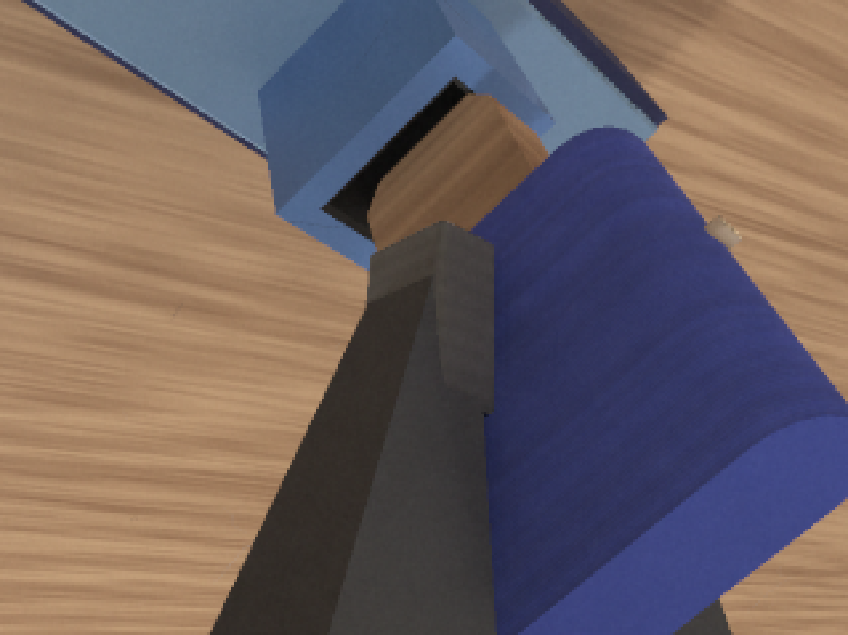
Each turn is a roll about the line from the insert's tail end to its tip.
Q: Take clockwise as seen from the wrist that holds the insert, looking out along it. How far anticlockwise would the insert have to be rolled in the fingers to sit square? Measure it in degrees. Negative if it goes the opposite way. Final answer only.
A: +4.9
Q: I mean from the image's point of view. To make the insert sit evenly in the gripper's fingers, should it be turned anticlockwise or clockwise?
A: anticlockwise
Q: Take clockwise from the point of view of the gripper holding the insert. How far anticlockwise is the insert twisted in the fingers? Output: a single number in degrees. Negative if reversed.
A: -4.9
